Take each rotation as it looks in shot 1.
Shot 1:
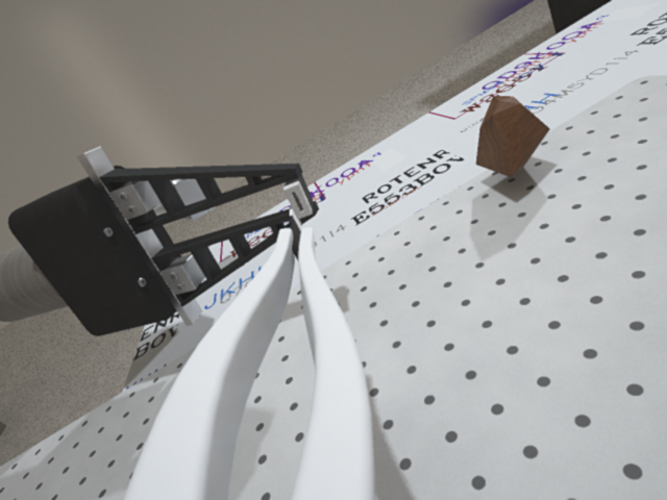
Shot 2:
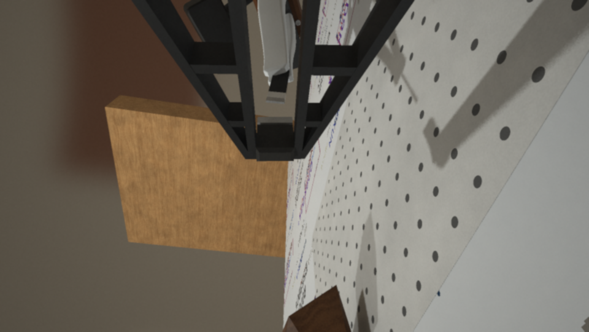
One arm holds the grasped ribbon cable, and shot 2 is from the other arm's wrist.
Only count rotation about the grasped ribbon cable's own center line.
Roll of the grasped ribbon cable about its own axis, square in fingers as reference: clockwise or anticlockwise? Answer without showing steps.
anticlockwise

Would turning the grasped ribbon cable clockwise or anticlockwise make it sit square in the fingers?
clockwise
